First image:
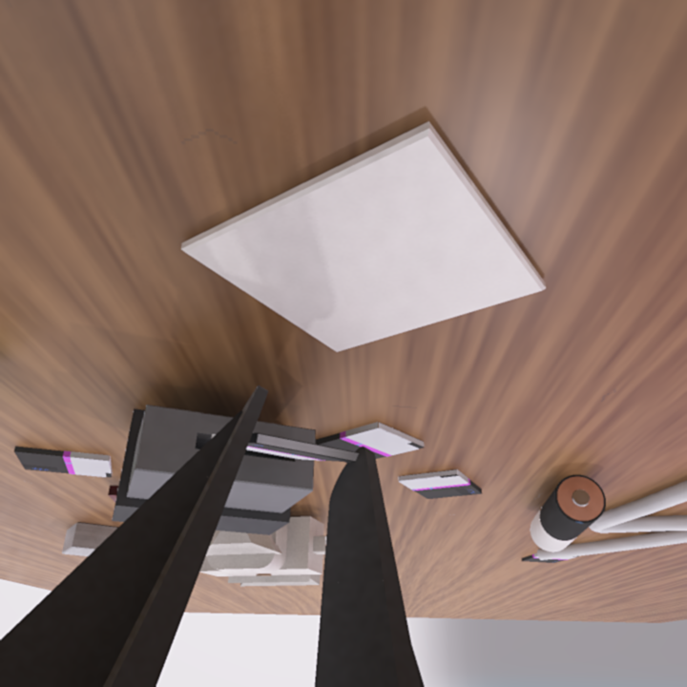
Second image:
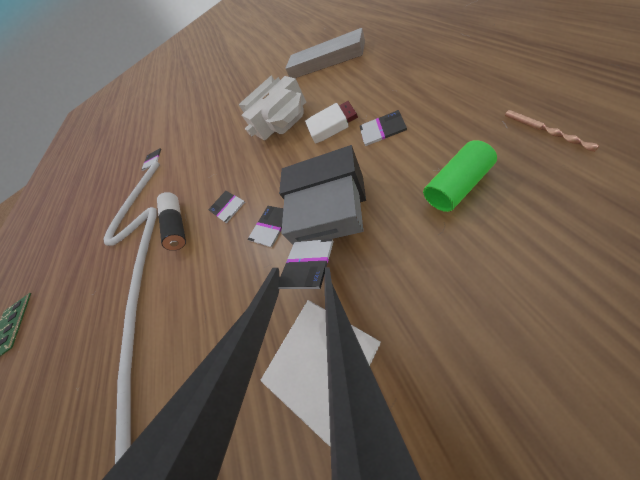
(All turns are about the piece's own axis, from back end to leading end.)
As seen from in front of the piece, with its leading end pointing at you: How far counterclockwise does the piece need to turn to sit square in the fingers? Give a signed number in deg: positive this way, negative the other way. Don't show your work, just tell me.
19.9

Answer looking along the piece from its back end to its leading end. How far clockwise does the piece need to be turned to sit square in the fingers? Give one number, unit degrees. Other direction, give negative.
19.9
